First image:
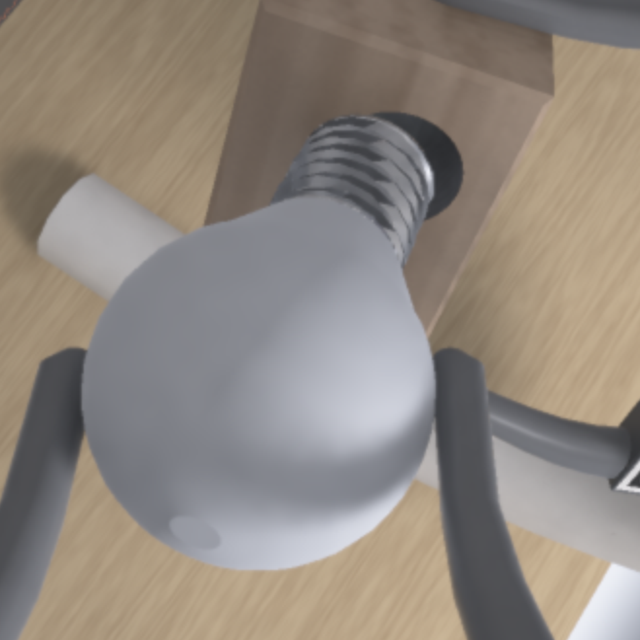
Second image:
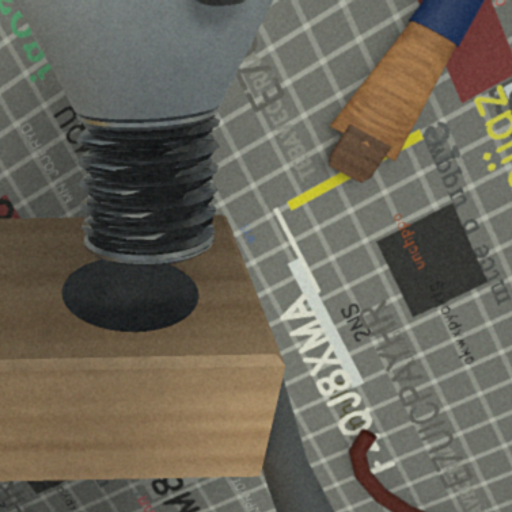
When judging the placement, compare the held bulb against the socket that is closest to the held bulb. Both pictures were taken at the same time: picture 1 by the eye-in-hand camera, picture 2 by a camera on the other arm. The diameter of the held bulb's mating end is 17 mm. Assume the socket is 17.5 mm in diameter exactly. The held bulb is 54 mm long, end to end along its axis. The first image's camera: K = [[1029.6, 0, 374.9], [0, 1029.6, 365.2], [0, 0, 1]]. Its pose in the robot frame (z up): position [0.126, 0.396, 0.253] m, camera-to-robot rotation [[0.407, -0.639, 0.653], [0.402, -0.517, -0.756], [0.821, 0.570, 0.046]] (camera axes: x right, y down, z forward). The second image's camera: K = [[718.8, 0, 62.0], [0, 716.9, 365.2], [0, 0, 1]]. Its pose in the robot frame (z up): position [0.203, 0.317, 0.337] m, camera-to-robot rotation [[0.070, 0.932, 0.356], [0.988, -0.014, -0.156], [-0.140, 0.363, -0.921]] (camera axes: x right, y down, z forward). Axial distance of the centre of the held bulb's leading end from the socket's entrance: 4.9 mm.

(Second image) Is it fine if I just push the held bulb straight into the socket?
No. Swing the held bulb's tail end 4 degrees to the right and 9 degrees nearer to the camera, pivoting on its leading end. Shift the held bulb 2.0 mm to the left and 3.9 mm nearer to the camera. Then slide it straight in.
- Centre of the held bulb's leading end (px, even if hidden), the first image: (368, 170)
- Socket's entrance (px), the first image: (394, 171)
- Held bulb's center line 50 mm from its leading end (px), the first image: (212, 496)
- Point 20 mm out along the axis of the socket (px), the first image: (379, 277)
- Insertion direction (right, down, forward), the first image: [0.10, -0.73, 0.67]
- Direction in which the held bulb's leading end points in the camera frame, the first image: [0.27, -0.70, 0.66]
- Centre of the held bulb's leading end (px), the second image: (148, 243)
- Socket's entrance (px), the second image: (129, 291)
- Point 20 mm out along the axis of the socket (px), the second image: (137, 139)
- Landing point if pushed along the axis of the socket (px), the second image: (146, 275)
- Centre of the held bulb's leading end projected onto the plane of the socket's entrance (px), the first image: (372, 147)
